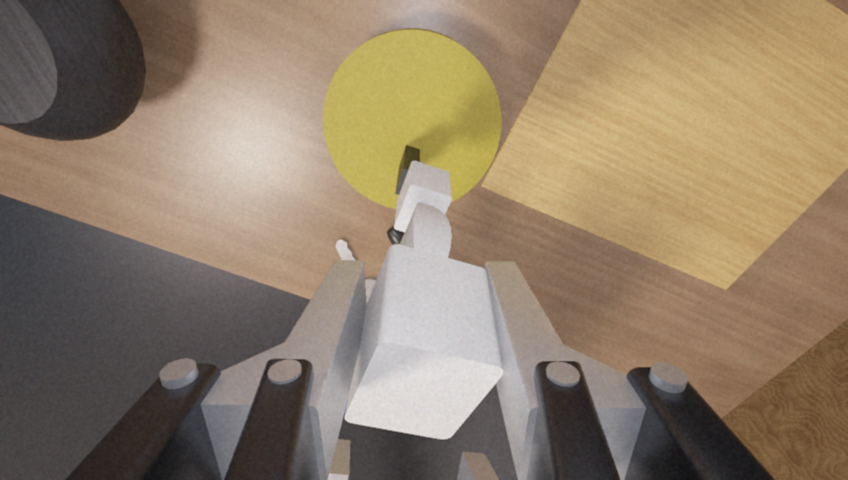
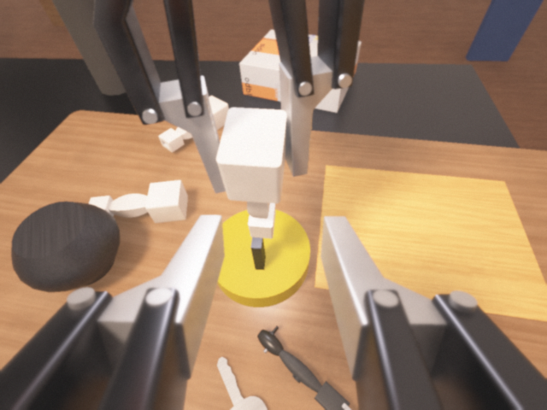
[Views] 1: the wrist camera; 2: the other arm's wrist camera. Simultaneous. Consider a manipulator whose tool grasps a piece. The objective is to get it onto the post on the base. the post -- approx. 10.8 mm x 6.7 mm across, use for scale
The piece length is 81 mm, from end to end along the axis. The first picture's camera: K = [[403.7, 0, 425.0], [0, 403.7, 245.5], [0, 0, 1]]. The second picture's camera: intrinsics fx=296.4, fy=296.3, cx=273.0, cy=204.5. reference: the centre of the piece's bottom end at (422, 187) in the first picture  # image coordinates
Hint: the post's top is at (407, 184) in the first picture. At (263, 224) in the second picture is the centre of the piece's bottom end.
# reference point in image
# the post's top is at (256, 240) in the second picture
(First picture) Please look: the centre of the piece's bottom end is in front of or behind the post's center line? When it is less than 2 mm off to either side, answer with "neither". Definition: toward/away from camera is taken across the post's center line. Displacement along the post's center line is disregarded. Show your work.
The first picture: leading end at (422, 187), post at (407, 184)
The second picture: leading end at (263, 224), post at (256, 240)
Let g be the gap along the axis, d the offset away from the first picture's camera, and s the offset to the right in the first picture
s ≈ 5.7 mm
In the first picture it looks 0.7 mm out along the axis: 0.37 g + 0.93 d - 0.05 s = 0.7
In the second picture it looks 9.1 mm out along the axis: 0.52 g - 0.85 d + 0.02 s = 9.1
Solving: g = 11.5 mm, d = -3.5 mm
=> in front
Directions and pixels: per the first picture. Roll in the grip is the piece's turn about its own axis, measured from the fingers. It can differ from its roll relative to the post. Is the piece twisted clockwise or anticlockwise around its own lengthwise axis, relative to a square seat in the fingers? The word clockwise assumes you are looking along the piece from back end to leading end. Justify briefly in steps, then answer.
Across its leading end, its midline runs from (404, 181) to (441, 193)
Square in the fingers, that would run from (403, 187) to (442, 187)
So it's rolled about 19° clockwise
=> clockwise
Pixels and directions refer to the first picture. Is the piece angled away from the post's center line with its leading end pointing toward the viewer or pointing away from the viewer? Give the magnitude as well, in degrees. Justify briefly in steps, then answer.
Leading end at (422, 187)
50 mm back along its center line: (420, 286)
If it were straight, that would be at (423, 263)
The difference has a component of 24.5 px away from the viewer
At about 3.28 px/mm, that's 24.5 / 3.28 = 7.5 mm
Its back end leans asin(7.5 / 50) = 9° that way, so its leading end points toward the viewer
=> toward, 9 degrees
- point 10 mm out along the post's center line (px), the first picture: (406, 194)
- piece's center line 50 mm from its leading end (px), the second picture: (258, 180)
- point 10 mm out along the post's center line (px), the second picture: (255, 232)
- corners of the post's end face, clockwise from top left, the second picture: (252, 233), (262, 234), (261, 248), (250, 247)
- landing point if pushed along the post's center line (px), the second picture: (264, 234)
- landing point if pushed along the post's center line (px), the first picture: (422, 175)
